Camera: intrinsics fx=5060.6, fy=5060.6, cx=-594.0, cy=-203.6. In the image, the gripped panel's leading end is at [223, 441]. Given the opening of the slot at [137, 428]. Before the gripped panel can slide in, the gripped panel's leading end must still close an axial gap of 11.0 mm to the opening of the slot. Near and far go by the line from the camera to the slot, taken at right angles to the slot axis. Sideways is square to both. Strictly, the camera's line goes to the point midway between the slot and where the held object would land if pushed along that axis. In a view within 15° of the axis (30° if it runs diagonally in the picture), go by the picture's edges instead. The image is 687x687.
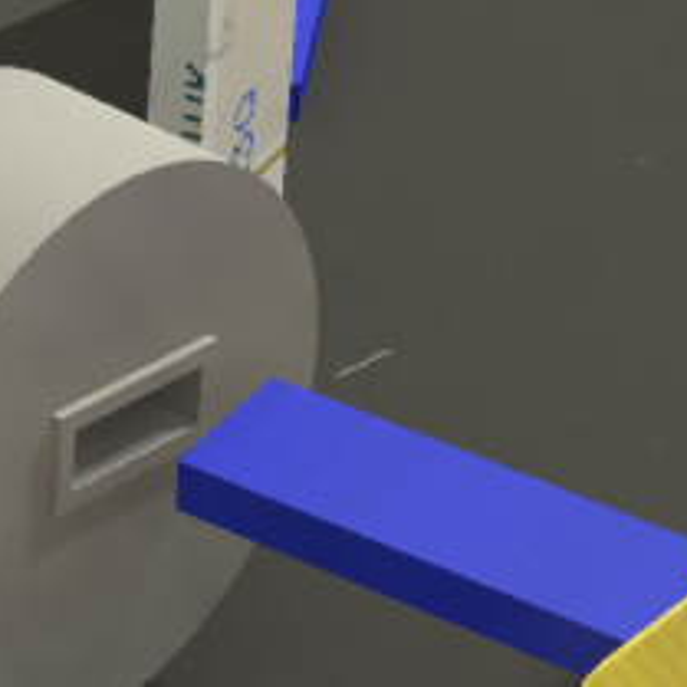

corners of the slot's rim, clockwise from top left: [75, 430], [202, 365], [198, 425], [72, 491]
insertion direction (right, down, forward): [-0.66, -0.31, 0.69]
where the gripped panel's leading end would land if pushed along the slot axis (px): [129, 393]
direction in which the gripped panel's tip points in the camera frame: [-0.77, -0.27, 0.57]
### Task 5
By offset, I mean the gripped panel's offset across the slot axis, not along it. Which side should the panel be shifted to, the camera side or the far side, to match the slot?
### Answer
The far side, 3.7 mm.
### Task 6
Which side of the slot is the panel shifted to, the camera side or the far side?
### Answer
The camera side, 3.7 mm.
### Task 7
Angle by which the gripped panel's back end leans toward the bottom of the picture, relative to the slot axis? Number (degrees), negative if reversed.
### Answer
-5
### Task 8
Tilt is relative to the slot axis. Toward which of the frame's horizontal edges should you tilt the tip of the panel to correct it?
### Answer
Toward the top edge
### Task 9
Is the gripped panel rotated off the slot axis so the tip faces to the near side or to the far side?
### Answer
near side
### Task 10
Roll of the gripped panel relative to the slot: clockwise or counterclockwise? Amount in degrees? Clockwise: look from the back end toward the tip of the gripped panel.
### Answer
counterclockwise, 4°
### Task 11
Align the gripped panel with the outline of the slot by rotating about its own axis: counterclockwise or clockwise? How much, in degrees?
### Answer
clockwise, 4°
